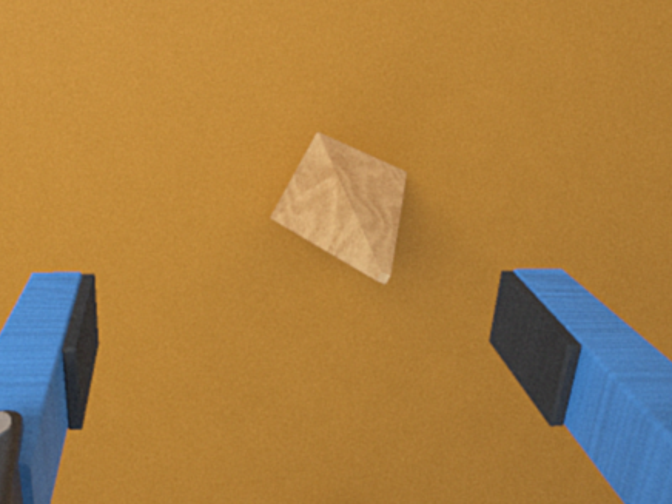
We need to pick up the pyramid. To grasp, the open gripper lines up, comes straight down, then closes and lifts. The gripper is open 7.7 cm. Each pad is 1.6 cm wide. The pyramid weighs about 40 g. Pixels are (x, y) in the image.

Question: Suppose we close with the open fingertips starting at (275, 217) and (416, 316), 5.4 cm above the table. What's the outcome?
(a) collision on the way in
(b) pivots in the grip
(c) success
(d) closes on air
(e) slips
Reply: c
